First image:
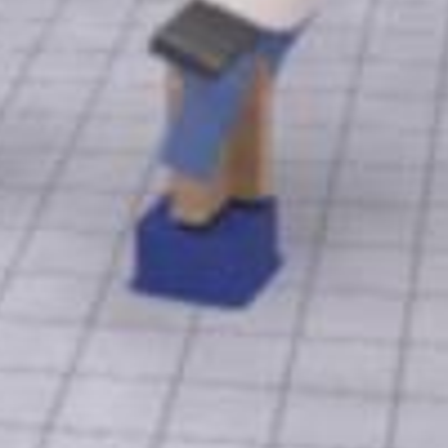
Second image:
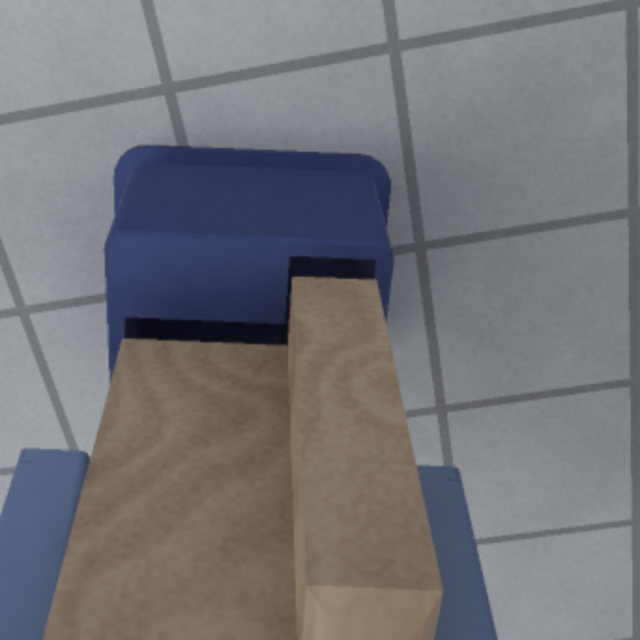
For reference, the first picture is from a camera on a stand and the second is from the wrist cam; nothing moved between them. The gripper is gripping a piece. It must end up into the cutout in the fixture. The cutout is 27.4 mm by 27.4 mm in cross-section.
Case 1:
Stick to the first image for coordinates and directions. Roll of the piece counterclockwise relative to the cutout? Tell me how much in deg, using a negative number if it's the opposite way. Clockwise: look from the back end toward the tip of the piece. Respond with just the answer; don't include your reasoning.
0
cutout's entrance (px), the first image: [206, 211]
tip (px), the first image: [206, 204]
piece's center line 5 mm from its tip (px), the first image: [206, 188]
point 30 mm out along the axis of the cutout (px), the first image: [205, 111]
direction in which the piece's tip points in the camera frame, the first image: [0.06, 0.88, 0.47]
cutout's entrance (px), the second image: [244, 358]
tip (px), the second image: [244, 371]
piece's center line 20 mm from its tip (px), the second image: [238, 506]
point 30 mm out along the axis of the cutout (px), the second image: [235, 576]
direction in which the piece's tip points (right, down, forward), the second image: [0.02, -0.43, 0.90]
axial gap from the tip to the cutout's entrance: 2.2 mm
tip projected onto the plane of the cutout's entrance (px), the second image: [244, 359]
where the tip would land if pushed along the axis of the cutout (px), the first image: [207, 211]
